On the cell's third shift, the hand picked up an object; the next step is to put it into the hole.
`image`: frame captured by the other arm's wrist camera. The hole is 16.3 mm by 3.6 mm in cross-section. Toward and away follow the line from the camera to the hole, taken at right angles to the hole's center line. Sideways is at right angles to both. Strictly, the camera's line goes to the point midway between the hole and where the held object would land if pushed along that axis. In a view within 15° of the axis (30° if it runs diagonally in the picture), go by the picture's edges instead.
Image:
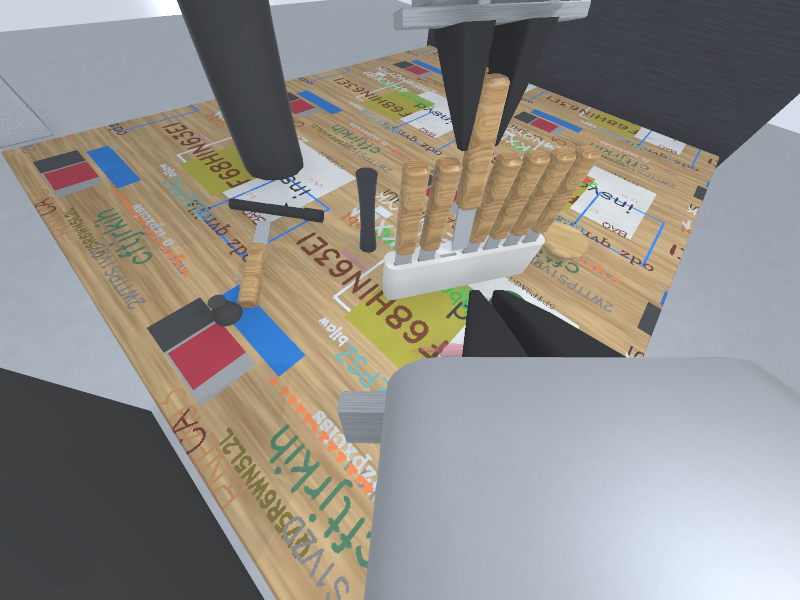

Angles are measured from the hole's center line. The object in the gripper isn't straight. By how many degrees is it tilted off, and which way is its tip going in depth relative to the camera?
4.0°, tip toward the camera
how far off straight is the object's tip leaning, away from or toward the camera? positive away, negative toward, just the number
-4.0°
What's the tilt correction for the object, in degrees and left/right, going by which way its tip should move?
7.5° left
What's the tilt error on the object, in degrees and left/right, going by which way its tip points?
7.5° right
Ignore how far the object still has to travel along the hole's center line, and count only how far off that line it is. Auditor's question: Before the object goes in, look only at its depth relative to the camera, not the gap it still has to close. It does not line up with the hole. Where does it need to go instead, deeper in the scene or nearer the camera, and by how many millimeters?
Deeper in the scene, 8.2 mm
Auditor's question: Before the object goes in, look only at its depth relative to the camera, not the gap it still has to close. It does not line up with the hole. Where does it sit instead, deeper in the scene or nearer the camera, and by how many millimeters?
Nearer the camera, 8.2 mm
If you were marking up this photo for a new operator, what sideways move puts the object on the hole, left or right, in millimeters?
Left, 7.0 mm
